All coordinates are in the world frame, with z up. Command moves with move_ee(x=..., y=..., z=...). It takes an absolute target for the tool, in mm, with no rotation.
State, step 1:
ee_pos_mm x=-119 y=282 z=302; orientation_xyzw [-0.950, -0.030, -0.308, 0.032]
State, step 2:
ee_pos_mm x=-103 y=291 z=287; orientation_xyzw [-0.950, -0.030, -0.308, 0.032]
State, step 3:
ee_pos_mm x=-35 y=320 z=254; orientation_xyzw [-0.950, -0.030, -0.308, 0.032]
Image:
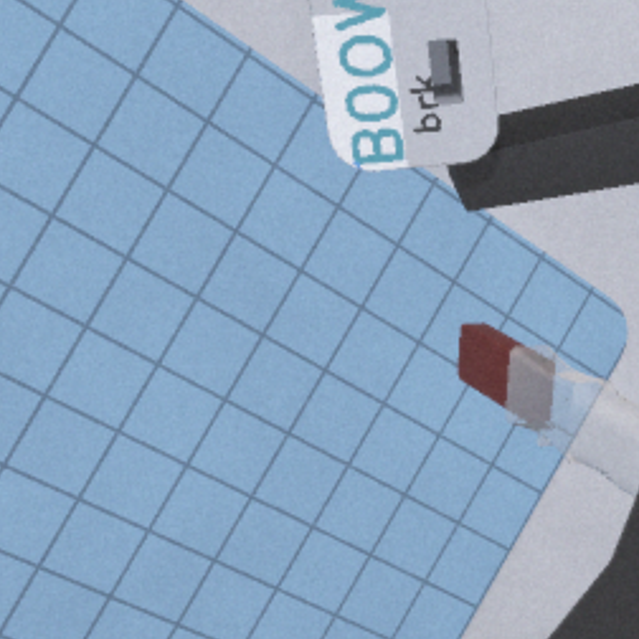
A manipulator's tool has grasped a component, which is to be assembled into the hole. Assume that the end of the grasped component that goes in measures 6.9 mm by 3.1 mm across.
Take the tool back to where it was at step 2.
move_ee(x=-103, y=291, z=287)
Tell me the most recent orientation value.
[-0.950, -0.030, -0.308, 0.032]
